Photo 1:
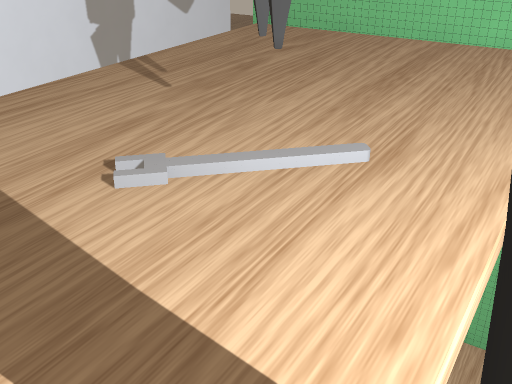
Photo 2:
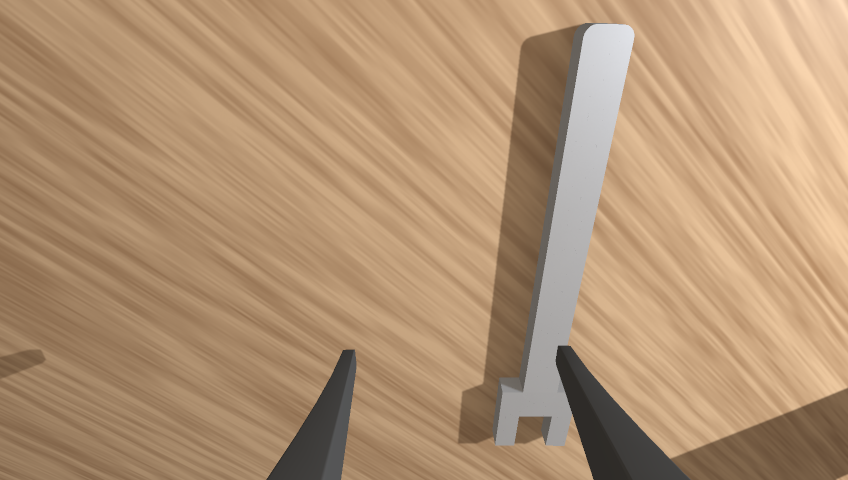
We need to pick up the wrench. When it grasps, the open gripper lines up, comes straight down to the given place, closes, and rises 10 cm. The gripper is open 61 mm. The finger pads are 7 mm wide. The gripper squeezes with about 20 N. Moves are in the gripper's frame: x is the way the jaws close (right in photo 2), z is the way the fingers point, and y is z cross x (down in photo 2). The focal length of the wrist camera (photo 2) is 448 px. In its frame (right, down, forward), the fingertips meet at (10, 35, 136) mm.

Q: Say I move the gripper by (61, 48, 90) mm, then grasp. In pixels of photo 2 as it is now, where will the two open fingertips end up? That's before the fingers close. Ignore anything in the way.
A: (498, 306) and (613, 304)

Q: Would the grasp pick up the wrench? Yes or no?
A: No
